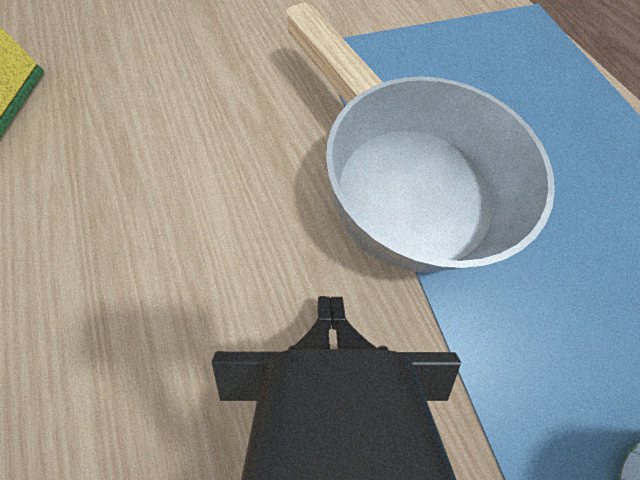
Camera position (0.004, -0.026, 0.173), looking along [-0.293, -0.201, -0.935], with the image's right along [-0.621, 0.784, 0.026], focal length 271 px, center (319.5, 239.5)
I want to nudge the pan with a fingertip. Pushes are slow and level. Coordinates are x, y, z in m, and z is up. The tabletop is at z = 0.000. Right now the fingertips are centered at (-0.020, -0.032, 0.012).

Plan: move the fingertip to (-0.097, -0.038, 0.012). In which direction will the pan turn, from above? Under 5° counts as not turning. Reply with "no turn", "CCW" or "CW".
no turn
